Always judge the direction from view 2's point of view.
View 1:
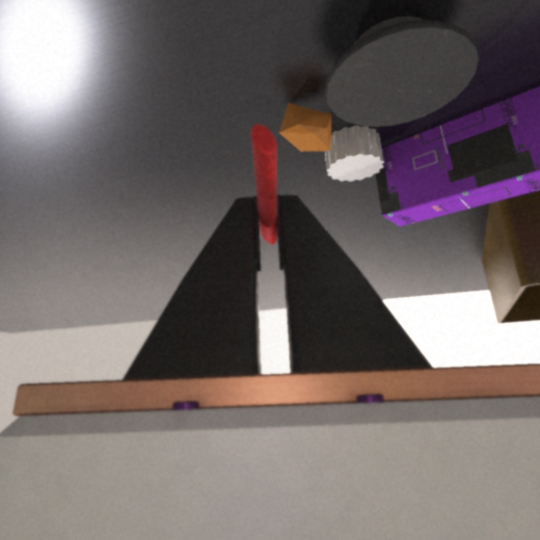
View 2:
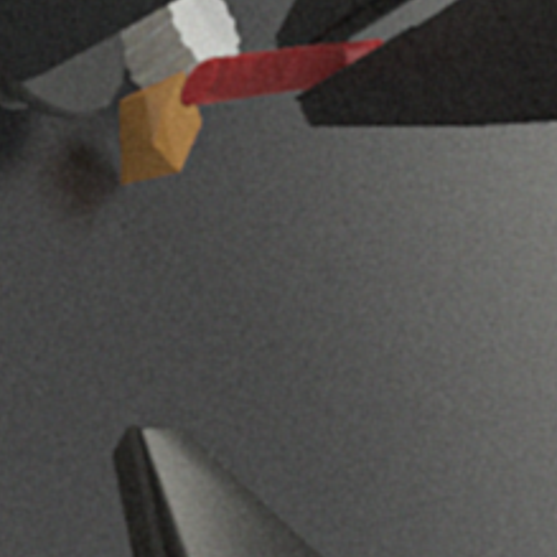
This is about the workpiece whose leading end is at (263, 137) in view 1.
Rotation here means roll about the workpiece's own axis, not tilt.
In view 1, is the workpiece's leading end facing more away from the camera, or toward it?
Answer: toward
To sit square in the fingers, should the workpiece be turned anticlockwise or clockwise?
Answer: clockwise
